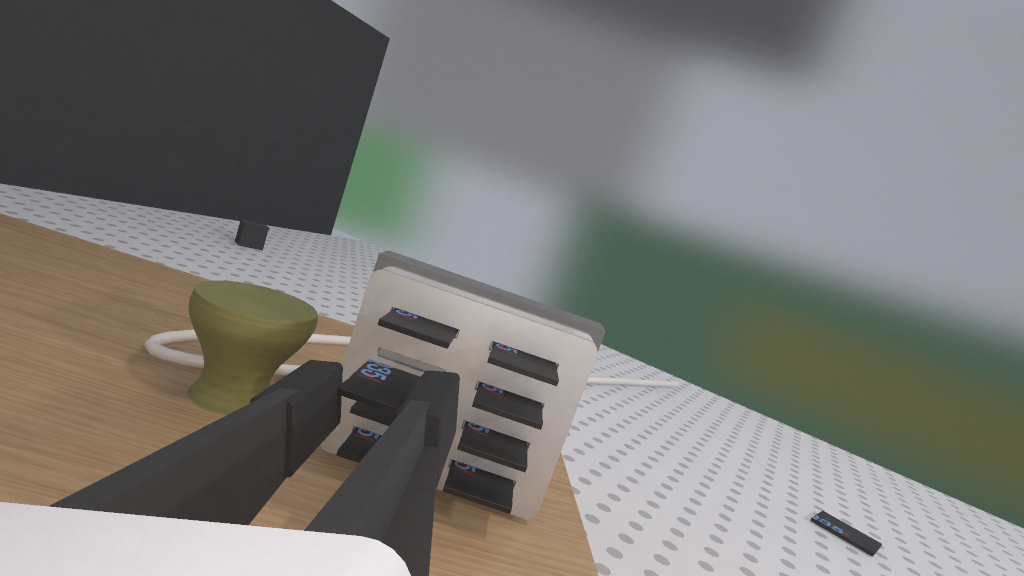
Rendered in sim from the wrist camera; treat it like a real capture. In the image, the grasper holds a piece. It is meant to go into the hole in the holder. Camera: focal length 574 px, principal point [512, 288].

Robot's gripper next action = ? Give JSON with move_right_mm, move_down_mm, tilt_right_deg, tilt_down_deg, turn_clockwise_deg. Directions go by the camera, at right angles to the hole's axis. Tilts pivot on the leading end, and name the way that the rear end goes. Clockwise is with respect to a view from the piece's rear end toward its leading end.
{"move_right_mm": 0.3, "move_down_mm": -0.1, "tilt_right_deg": 0, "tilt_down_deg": 0, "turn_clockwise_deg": 0}
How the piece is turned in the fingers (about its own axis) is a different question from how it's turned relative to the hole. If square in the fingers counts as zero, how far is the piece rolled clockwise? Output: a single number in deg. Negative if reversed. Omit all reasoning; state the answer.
14.3
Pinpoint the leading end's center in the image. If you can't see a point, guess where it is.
[402, 373]
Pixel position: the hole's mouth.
[410, 363]
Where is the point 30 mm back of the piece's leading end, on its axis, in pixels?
[379, 402]
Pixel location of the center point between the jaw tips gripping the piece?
[381, 397]
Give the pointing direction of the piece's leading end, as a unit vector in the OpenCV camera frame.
[0.03, -0.13, 0.99]
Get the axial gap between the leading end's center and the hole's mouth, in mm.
12.9 mm
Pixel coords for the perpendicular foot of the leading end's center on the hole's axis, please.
[403, 373]
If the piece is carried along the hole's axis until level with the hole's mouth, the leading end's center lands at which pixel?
[410, 363]
